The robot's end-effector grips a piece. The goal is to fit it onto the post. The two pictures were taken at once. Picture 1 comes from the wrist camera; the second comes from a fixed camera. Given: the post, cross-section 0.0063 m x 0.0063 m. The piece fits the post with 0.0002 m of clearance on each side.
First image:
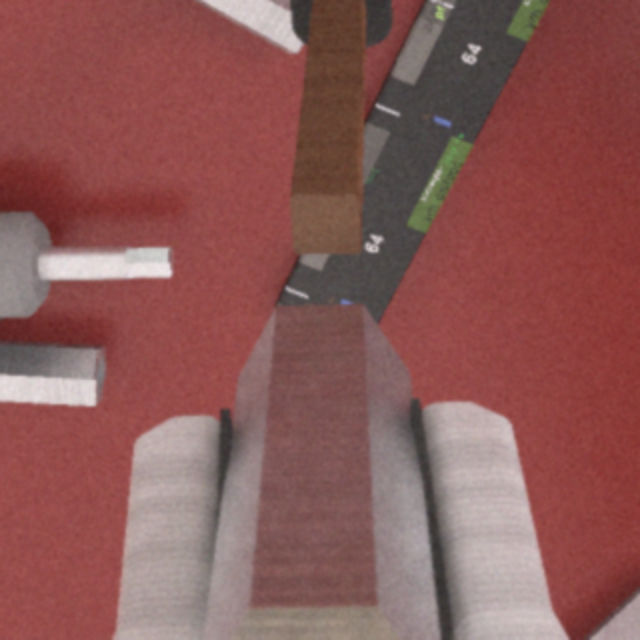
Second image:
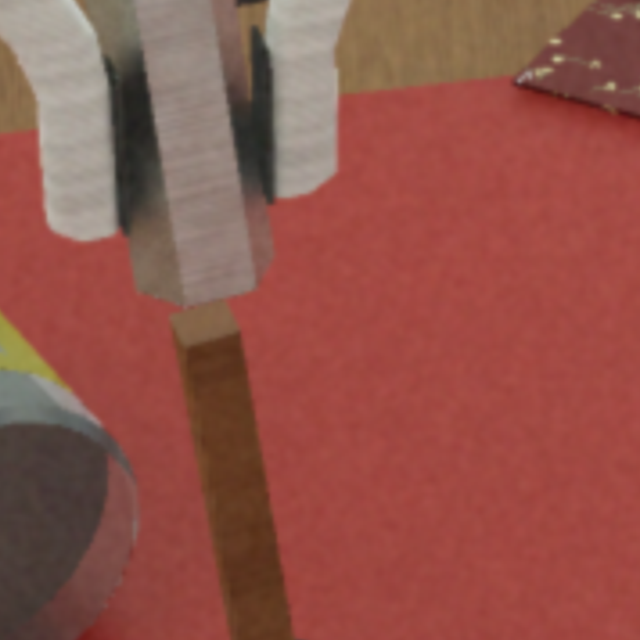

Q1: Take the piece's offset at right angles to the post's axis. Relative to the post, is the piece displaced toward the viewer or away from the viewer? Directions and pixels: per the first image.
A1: Away from the viewer

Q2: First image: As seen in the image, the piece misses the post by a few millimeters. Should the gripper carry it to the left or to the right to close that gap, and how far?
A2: To the left, 0.6 mm

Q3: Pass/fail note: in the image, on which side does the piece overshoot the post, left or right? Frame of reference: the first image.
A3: Right

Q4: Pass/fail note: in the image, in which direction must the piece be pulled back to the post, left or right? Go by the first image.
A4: Left

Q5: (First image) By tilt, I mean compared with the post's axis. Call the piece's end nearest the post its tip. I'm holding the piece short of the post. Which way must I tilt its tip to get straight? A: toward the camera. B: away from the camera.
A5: A
